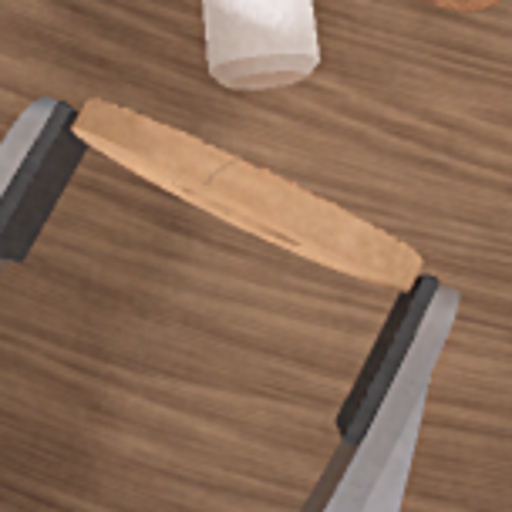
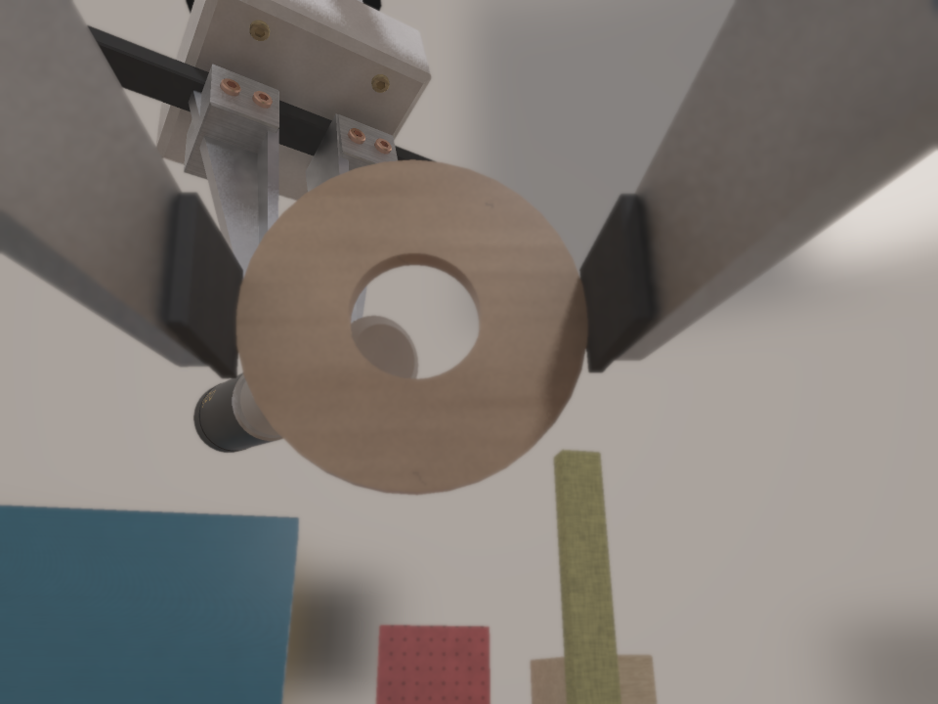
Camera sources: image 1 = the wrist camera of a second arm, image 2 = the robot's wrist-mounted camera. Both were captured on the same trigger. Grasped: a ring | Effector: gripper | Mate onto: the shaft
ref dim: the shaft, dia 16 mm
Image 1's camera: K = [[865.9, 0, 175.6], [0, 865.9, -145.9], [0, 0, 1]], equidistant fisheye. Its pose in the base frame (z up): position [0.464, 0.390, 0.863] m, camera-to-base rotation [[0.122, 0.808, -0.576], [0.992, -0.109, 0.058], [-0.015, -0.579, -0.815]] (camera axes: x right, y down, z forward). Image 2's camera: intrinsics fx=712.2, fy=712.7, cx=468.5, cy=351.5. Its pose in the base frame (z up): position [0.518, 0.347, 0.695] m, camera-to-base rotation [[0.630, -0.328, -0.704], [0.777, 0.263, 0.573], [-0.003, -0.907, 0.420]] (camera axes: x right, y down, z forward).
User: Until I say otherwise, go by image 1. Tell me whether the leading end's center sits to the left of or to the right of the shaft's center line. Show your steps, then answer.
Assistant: Leading end at (252, 187), shaft at (265, 80)
Gap along the axis ≈ 15.3 mm
Pushed straight on, it lands at (242, 80)
Its miss has a component of 23.4 px to the left
Scale that way ≈ 7.01 px/mm
Offset = 23.4 / 7.01 = 3.3 mm
So: Left
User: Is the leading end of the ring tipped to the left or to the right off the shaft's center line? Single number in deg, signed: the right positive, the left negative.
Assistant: 32
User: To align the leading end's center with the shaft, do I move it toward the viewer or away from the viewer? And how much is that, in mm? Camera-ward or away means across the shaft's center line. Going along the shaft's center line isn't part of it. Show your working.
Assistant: Image 1: leading end at (252, 187), shaft at (265, 80)
Image 2: leading end at (415, 324), shaft at (384, 358)
Let g be the gap along the axis, d the offset away from image 1's camera, and s the offset to the right in image 1
s ≈ -3.3 mm
In image 1 it looks 14.7 mm out along the axis: 0.98 g + 0.19 d = 14.7
In image 2 it looks -3.1 mm across the axis (down is positive): 0.89 d + 0.45 s = -3.1
Solving: g = 15.4 mm, d = -1.8 mm
So: Away, 1.8 mm
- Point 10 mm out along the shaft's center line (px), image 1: (272, 148)
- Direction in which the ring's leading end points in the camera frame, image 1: [0.46, -0.80, 0.38]
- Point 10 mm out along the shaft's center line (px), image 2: (415, 346)
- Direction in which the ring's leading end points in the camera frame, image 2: [-0.07, 0.29, 0.96]
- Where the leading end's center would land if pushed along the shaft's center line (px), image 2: (368, 344)
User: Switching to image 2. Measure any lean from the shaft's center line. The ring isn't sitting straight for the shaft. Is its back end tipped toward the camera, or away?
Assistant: Toward
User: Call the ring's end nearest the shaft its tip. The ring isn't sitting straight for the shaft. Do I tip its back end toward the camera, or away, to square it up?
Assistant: Away
